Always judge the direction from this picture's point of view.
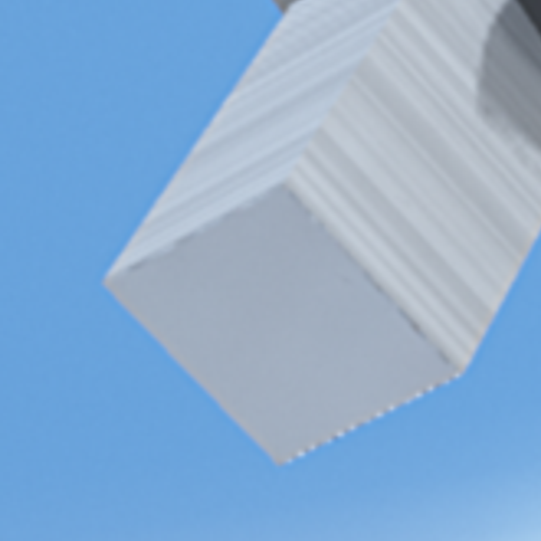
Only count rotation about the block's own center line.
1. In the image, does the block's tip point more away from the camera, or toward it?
toward
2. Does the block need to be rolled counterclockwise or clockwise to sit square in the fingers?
clockwise
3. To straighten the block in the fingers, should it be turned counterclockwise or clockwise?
clockwise
